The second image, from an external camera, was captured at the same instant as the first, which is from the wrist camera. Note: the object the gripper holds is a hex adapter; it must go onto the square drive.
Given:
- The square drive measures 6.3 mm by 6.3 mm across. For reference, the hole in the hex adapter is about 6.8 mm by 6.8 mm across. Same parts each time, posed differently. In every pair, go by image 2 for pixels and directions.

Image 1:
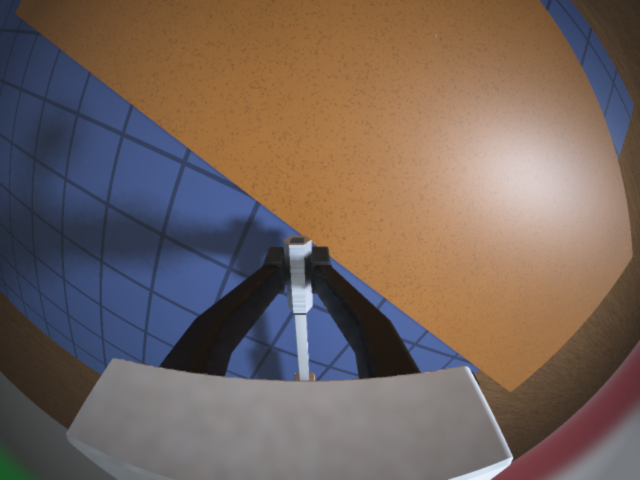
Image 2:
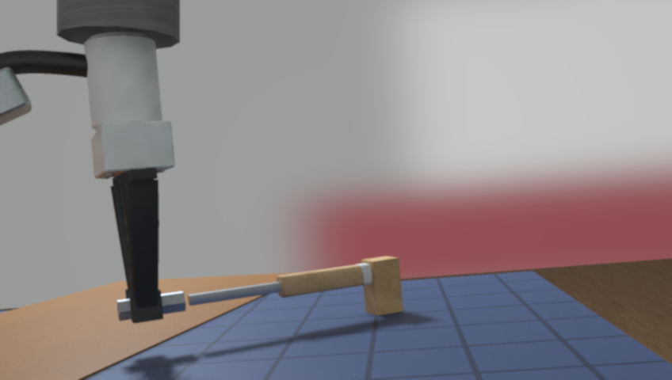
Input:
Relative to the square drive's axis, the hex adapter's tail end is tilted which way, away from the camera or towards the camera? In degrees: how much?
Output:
0 degrees
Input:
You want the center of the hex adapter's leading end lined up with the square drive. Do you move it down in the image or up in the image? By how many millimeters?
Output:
0 mm
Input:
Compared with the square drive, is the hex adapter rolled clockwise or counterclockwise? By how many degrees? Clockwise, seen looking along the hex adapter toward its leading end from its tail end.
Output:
0 degrees

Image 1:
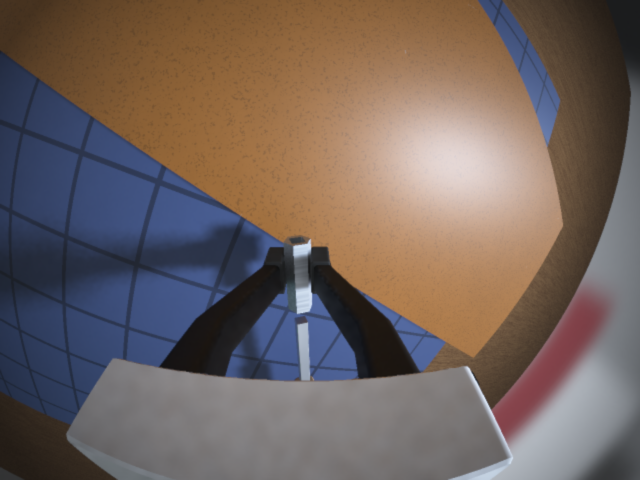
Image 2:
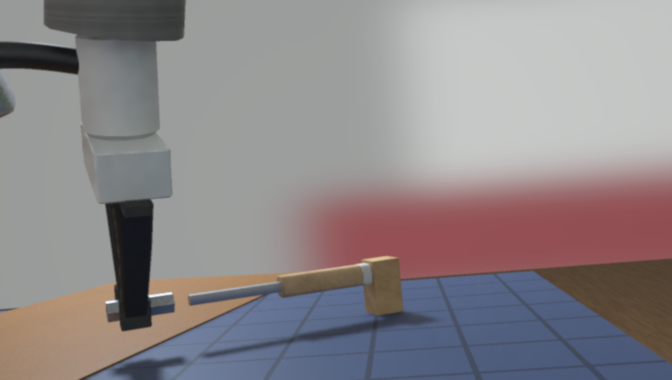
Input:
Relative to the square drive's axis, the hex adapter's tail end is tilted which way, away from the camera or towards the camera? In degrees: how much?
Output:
0 degrees
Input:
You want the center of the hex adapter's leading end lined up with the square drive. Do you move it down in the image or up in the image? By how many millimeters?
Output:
0 mm
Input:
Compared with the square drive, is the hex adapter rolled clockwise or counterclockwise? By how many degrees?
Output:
0 degrees

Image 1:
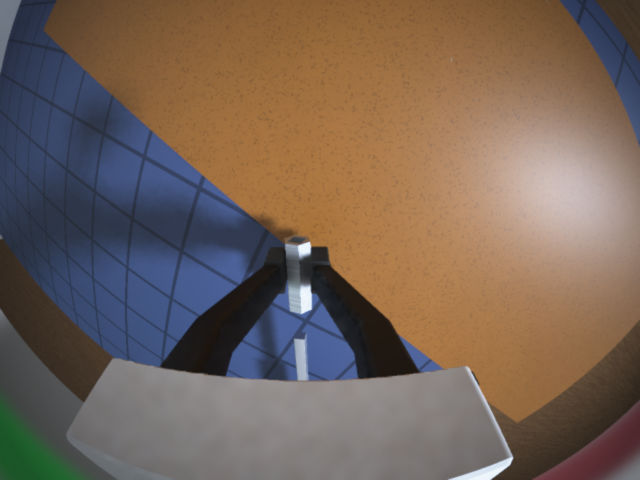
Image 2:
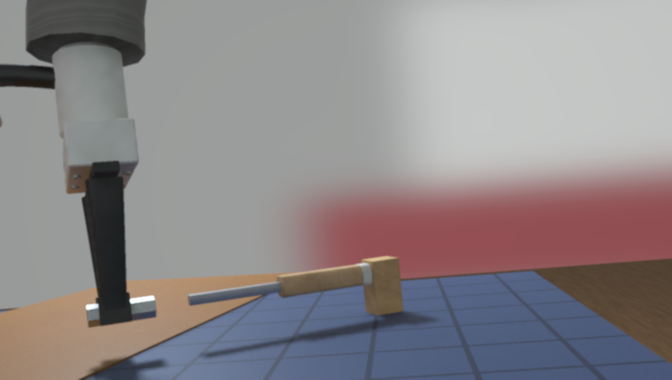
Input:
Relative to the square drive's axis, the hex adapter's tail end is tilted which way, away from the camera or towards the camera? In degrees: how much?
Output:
0 degrees
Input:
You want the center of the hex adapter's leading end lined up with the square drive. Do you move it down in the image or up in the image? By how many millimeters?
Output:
up, 1 mm
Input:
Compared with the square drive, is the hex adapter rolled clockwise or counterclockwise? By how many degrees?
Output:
clockwise, 13 degrees

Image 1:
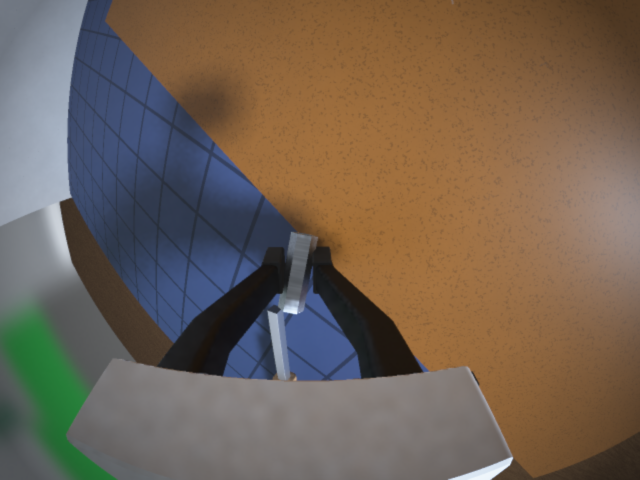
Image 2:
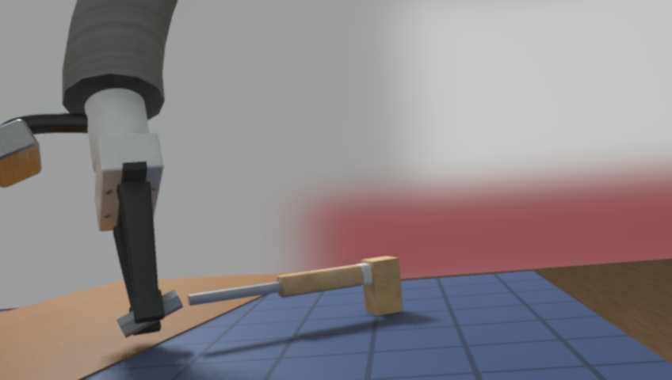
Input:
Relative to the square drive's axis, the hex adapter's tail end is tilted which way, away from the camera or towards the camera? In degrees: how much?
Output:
away, 6 degrees
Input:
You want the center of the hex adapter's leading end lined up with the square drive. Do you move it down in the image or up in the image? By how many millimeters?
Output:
down, 2 mm
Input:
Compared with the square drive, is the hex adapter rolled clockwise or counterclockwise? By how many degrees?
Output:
counterclockwise, 28 degrees

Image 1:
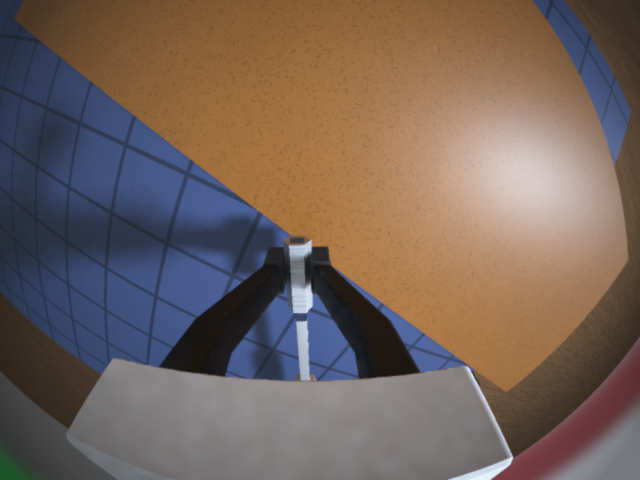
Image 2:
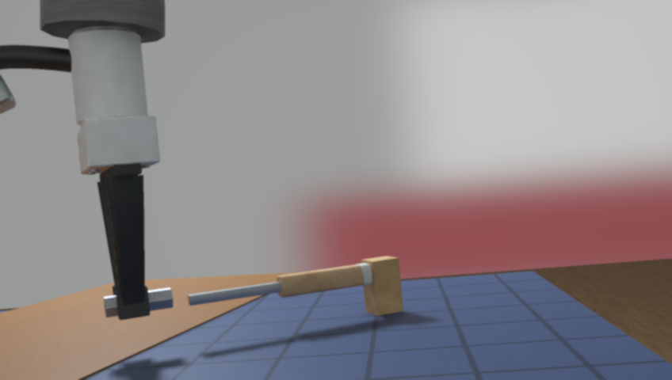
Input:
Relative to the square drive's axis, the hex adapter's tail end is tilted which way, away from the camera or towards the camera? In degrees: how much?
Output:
0 degrees
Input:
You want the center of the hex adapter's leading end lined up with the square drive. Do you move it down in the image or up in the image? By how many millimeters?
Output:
down, 3 mm
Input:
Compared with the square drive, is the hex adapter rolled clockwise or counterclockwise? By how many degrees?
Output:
0 degrees

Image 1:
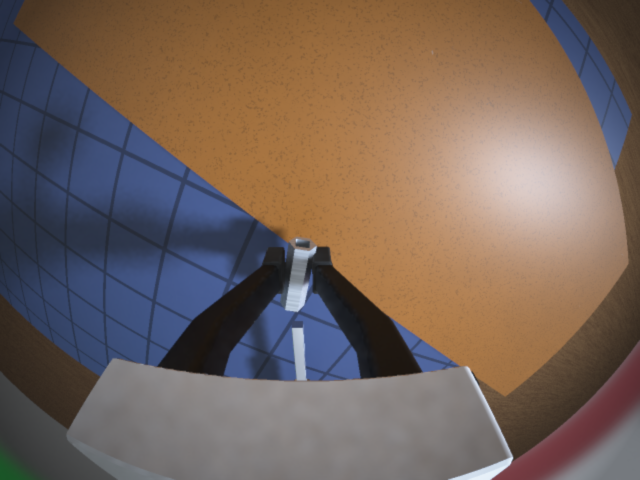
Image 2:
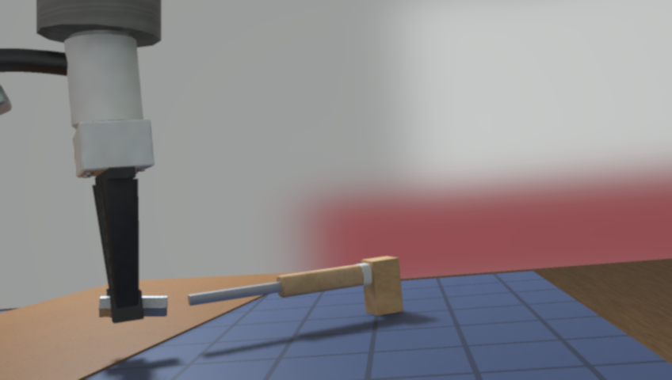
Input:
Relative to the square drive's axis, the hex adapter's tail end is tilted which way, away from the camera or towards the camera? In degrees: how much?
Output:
away, 10 degrees
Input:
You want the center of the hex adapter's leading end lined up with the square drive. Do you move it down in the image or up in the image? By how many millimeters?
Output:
up, 2 mm
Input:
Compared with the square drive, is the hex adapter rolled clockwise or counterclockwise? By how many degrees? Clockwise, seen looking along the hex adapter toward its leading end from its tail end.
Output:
0 degrees
